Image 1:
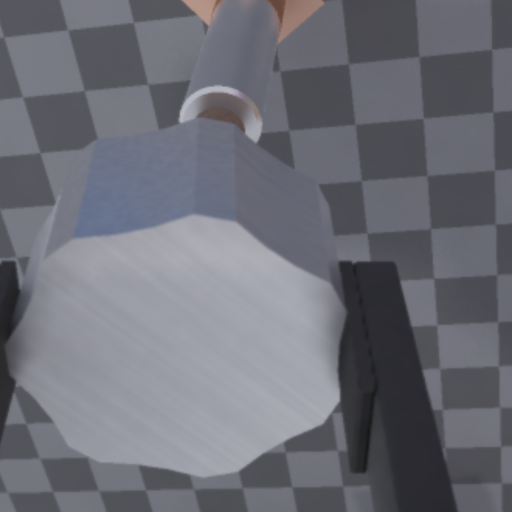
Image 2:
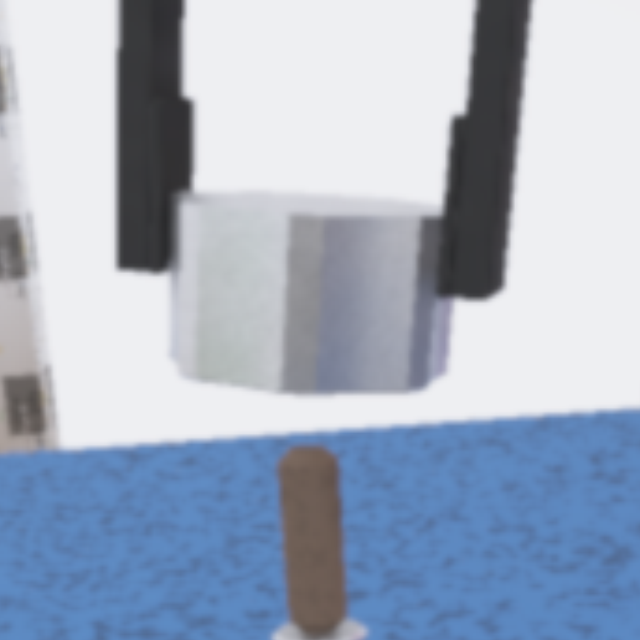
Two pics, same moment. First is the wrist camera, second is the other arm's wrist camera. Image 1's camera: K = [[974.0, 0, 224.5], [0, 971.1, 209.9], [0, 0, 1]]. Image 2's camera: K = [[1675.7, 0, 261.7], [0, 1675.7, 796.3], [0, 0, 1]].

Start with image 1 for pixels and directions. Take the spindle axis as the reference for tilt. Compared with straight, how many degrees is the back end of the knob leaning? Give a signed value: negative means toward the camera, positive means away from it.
-3°

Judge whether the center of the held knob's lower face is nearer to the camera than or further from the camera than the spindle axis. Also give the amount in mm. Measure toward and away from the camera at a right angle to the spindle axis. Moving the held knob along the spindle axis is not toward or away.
nearer, 1.6 mm

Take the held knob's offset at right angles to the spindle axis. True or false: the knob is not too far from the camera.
True

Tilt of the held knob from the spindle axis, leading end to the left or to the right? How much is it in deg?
left, 6°

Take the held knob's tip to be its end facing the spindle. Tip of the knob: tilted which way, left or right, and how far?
6° to the left
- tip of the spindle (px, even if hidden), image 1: (196, 216)
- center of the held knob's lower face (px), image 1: (186, 247)
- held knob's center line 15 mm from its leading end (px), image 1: (181, 332)
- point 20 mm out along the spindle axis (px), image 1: (169, 322)
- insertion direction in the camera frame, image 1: [0.12, -0.56, 0.82]
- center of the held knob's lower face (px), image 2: (306, 370)
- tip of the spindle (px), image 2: (306, 447)
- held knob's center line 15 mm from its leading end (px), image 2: (313, 238)
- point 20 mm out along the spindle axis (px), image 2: (295, 274)
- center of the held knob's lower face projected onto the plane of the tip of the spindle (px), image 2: (311, 444)
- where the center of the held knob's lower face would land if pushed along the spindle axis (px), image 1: (196, 205)
